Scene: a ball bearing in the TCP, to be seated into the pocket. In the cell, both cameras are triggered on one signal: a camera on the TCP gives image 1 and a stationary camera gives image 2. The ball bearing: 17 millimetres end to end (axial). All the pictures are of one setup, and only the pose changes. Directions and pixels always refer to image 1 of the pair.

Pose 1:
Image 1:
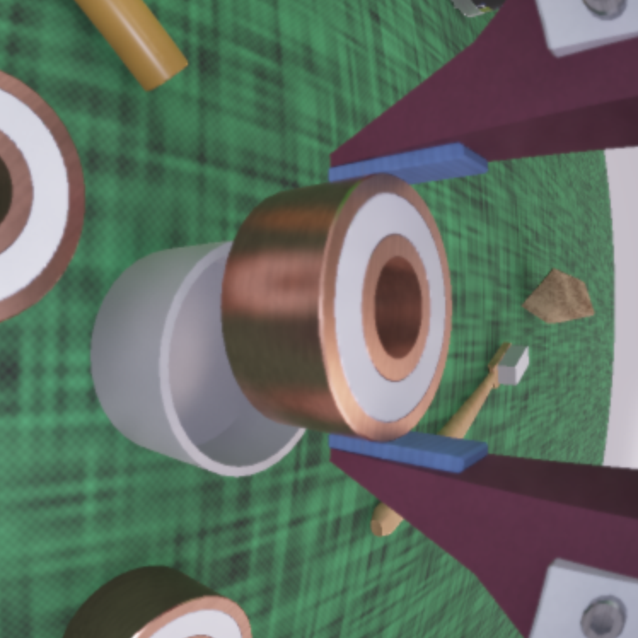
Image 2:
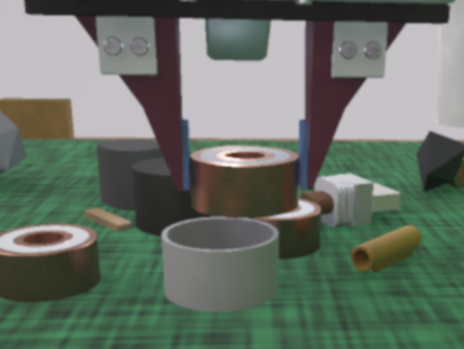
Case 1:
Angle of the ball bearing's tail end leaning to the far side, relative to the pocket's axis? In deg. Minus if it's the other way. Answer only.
0

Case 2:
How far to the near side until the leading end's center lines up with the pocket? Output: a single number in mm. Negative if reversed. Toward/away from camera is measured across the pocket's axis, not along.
0.0

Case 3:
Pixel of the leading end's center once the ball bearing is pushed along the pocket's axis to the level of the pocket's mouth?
(258, 307)

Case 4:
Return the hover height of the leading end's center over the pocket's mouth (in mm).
10.9 mm

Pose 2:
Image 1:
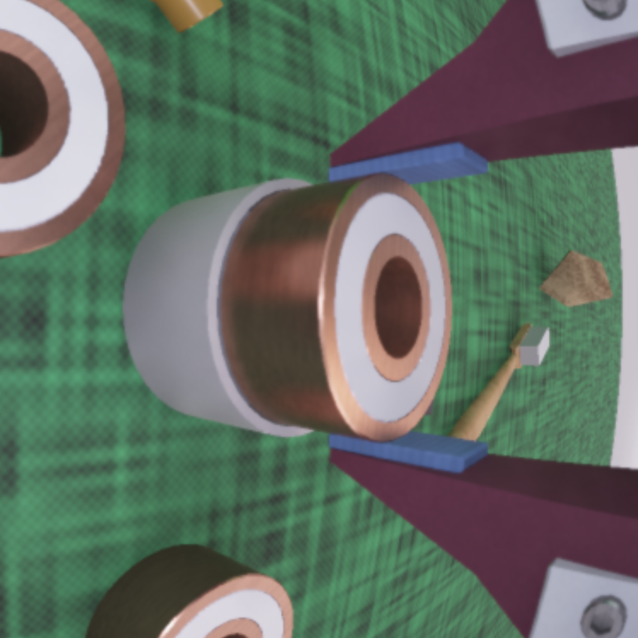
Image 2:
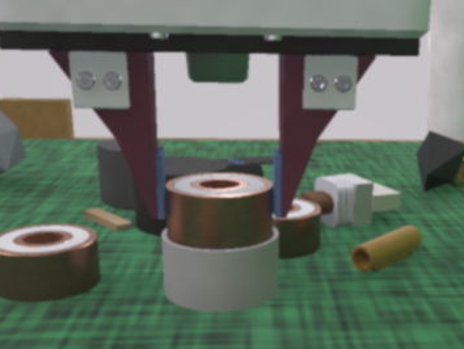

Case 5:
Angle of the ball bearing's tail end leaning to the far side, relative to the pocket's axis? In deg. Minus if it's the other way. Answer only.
0

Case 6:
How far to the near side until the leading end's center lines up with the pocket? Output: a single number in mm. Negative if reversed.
0.0

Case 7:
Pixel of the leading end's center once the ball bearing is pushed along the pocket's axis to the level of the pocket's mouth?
(304, 307)

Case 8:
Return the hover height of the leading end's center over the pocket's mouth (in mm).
0.6 mm

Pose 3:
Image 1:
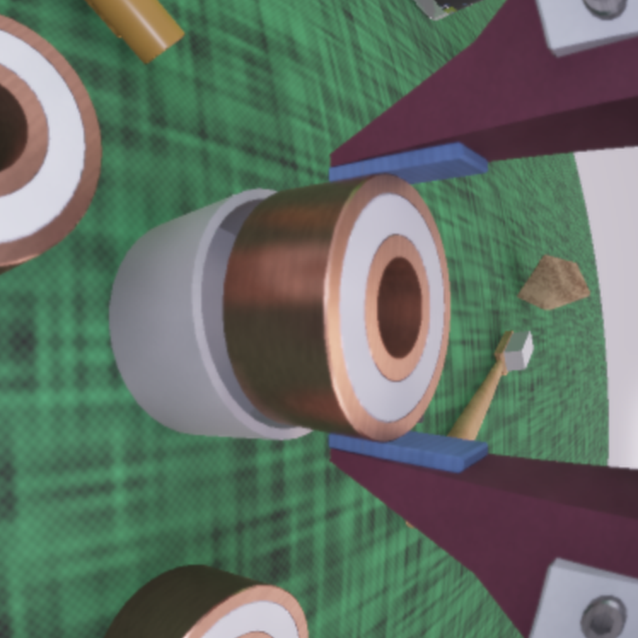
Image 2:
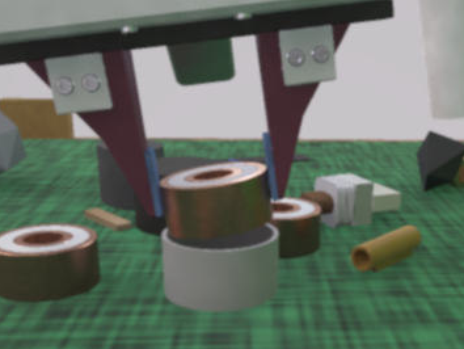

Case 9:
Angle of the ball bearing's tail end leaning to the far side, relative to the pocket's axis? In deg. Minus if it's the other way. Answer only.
-1

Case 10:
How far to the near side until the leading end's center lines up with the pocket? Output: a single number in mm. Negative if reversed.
+0.1

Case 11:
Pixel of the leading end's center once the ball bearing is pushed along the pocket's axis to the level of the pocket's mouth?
(287, 310)

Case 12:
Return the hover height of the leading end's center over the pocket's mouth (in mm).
4.1 mm
